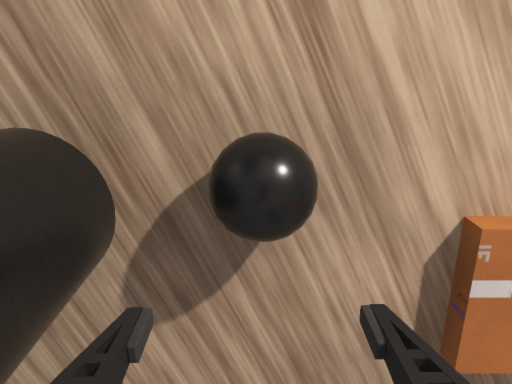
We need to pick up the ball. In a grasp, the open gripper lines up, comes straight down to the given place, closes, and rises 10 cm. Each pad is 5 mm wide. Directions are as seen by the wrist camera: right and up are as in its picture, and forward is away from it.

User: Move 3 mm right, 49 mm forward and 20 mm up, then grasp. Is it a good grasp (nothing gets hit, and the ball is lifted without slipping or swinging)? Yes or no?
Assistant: No

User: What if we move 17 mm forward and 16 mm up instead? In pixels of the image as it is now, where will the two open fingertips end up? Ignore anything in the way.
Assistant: (168, 241) and (343, 239)

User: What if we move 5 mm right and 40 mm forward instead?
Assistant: (196, 279) and (342, 277)

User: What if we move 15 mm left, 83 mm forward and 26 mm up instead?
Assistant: (167, 202) and (278, 201)

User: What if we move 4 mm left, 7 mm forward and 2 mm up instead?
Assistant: (145, 299) and (336, 296)
